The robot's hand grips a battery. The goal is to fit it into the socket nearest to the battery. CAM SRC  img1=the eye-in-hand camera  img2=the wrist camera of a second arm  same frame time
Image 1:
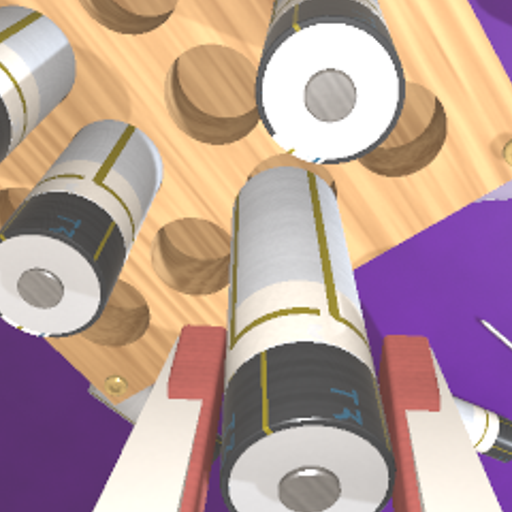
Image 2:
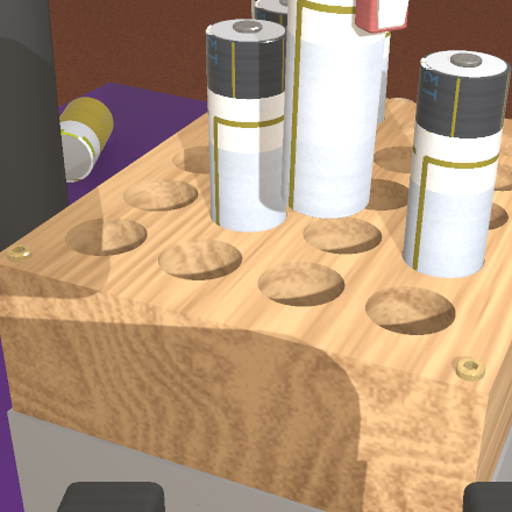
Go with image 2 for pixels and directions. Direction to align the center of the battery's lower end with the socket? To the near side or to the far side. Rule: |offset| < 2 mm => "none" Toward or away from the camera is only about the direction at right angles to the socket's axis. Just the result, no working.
Near side
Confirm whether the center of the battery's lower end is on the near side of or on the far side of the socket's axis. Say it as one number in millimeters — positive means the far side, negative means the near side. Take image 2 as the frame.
3.7
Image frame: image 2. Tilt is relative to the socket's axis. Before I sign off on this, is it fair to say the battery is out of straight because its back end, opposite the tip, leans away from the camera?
No
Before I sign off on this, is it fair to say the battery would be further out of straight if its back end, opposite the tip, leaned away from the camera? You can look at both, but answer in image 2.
No
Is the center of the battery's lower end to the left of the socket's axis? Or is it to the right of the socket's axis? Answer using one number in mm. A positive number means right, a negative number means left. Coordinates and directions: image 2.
5.0
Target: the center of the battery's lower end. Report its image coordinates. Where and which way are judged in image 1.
(285, 215)
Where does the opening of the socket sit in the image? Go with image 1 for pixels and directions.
(290, 197)
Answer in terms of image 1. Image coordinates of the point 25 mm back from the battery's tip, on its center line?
(291, 282)
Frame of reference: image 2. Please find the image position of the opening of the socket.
(301, 283)
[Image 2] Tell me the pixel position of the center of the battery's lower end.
(325, 196)
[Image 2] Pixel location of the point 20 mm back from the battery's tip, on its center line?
(330, 119)
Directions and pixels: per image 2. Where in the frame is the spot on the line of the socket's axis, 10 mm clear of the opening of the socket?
(302, 247)
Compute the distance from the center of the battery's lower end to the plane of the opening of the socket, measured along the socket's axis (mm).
22.0
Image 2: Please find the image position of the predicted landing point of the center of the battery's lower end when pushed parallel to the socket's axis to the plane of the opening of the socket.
(321, 276)
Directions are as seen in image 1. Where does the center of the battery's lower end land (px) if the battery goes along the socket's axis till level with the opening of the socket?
(288, 172)
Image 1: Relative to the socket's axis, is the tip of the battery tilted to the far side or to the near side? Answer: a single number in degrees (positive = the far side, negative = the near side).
-1
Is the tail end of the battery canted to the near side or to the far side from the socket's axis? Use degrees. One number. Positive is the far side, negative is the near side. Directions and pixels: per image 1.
1
